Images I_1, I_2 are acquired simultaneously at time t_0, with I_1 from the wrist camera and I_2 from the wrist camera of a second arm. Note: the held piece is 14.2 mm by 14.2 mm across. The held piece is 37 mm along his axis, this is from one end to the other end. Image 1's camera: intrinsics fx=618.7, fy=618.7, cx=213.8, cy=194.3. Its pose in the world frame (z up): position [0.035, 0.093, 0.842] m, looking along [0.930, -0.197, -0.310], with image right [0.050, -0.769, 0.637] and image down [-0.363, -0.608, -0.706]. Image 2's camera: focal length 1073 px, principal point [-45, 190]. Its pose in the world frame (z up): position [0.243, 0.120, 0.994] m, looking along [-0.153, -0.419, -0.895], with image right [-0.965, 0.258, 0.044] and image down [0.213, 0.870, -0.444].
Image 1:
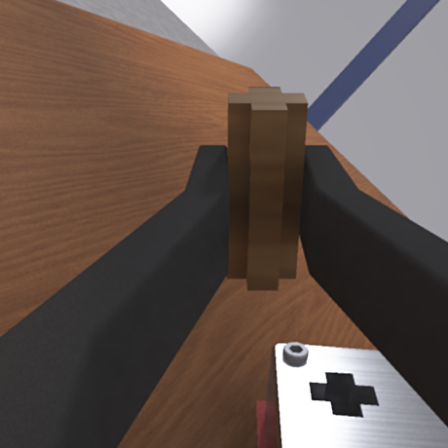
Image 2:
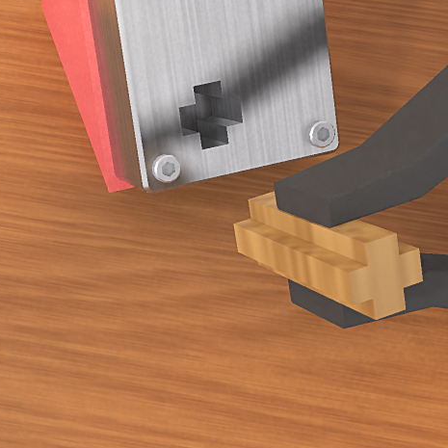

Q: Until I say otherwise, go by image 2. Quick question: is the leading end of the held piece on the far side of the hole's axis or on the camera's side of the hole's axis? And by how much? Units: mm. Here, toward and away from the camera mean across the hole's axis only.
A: far side, 7.1 mm
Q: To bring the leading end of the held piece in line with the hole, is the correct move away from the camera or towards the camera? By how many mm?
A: towards, 7.1 mm
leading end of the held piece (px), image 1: [260, 270]
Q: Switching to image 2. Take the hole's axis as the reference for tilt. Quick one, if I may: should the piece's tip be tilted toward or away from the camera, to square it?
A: Away
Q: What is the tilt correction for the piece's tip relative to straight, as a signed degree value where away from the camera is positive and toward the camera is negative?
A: +5°
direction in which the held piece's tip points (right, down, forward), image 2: [-0.28, -0.19, 0.94]
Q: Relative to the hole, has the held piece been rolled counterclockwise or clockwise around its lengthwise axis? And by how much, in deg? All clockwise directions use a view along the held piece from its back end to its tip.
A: counterclockwise, 3 deg
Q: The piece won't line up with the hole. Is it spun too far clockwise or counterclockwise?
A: It's spun 3° too far counterclockwise.
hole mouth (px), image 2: [211, 115]
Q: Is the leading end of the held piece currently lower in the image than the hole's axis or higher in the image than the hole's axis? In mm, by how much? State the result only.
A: lower, 19.2 mm
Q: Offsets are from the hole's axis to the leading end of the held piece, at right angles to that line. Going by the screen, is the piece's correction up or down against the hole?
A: The correction is up on the screen.
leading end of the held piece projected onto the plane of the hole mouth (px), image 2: [210, 204]
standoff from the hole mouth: 27.2 mm
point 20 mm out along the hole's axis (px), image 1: [355, 315]
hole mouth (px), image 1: [343, 393]
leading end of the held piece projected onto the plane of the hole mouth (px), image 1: [250, 377]
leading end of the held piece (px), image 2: [266, 228]
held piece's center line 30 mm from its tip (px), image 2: [359, 265]
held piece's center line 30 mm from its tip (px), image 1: [265, 135]
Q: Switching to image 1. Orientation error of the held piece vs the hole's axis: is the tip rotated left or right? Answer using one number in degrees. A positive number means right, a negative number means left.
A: 2
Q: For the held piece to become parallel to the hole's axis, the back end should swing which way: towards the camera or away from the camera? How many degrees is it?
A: away, 5 deg
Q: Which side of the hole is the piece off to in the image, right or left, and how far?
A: Left, 20.5 mm
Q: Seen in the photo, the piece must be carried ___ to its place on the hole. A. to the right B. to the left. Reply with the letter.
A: A
